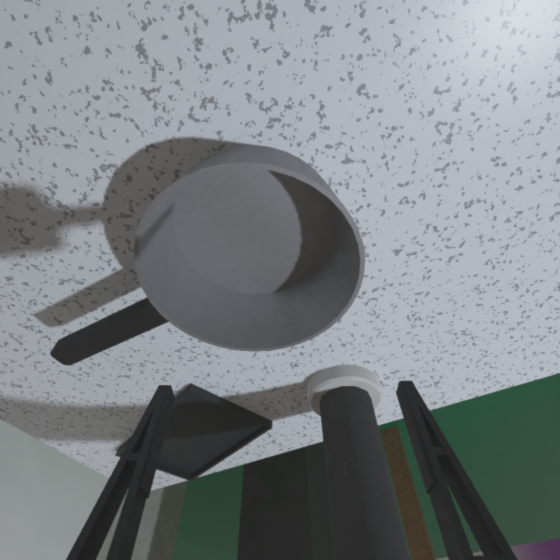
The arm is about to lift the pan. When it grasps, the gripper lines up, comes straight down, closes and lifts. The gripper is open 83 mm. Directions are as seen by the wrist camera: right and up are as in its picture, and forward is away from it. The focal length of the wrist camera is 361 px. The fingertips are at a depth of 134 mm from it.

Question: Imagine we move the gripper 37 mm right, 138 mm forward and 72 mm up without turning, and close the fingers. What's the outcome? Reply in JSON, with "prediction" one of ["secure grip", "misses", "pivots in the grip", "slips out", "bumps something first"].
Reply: {"prediction": "pivots in the grip"}

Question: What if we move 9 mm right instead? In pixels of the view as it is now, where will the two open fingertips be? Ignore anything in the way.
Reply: (198, 390) and (422, 386)

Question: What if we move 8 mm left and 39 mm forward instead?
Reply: (180, 365) and (353, 362)

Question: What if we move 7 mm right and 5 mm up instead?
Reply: (192, 376) and (416, 372)

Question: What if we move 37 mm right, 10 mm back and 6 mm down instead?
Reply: (272, 417) and (515, 413)

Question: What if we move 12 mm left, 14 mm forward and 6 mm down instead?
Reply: (152, 395) and (355, 391)

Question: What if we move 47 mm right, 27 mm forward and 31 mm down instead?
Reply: (296, 442) and (484, 439)

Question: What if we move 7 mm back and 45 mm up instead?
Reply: (167, 268) and (403, 263)

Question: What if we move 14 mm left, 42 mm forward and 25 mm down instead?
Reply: (169, 416) and (340, 413)
